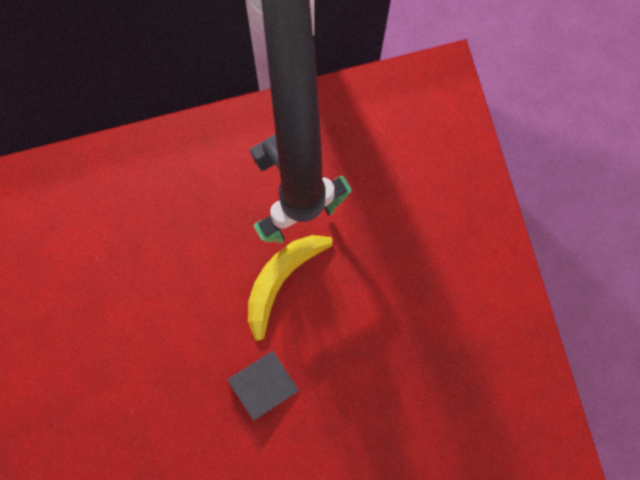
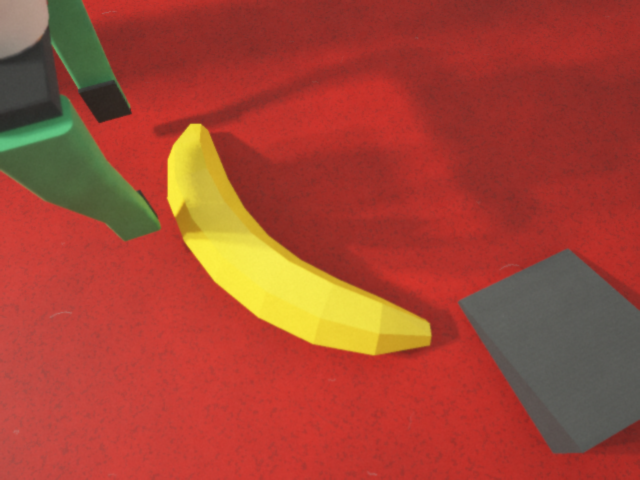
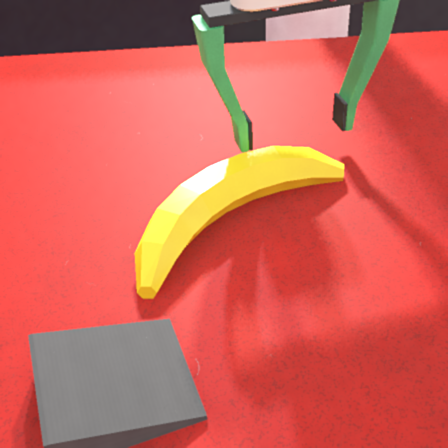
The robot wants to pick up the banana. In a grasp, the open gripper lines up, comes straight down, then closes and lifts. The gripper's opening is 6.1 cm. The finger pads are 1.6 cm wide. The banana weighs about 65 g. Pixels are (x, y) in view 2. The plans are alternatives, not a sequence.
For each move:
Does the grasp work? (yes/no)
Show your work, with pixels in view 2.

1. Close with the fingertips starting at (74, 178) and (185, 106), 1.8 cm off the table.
Way in: clear.
Between the pads: nothing. They close 0.5 cm short of it.
Answer: no

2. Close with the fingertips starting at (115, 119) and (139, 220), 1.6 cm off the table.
Way in: clear.
Between the pads: nothing. They close 0.7 cm to the side of it.
Answer: no
